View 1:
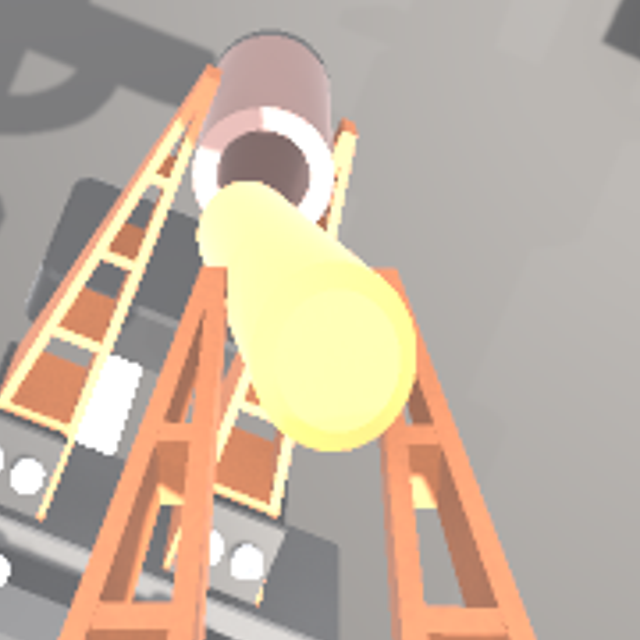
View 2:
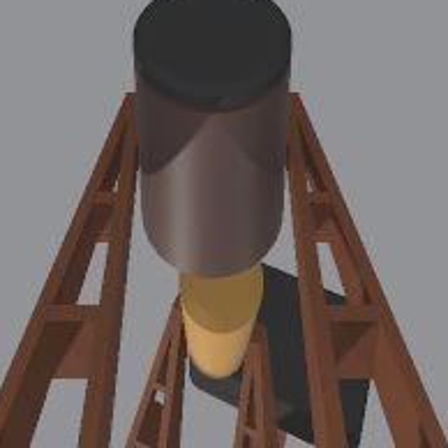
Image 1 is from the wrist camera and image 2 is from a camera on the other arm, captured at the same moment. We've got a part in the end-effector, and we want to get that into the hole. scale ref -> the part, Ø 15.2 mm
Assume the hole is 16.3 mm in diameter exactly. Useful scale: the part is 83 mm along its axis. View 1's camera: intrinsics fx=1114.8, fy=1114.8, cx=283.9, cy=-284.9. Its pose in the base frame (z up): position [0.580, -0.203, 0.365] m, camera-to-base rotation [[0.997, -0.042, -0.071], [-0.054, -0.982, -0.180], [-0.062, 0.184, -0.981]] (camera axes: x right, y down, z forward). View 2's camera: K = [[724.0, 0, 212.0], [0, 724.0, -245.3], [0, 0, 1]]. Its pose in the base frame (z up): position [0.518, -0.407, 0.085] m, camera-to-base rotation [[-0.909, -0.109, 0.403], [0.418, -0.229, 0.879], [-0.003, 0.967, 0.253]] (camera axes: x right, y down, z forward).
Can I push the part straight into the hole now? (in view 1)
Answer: No. Tilt the part's rear end 7° to the left and 22° away from the viewer, pivoting on its tip. Move the part 2 mm to the right and 2 mm toward the viewer. Then guide it straight in.
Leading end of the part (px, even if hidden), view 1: [245, 231]
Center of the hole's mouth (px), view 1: [263, 175]
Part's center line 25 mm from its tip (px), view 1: [263, 256]
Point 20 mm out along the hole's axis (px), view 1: [258, 238]
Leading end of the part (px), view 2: [221, 277]
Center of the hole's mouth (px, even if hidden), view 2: [212, 204]
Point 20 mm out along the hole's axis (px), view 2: [212, 281]
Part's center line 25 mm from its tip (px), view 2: [219, 302]
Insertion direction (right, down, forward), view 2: [0.00, -0.93, -0.37]
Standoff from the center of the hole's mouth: 15 mm
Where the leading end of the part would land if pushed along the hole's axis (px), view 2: [221, 216]
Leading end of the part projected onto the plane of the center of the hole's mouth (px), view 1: [250, 183]
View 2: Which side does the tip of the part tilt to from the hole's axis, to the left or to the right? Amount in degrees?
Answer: 0°
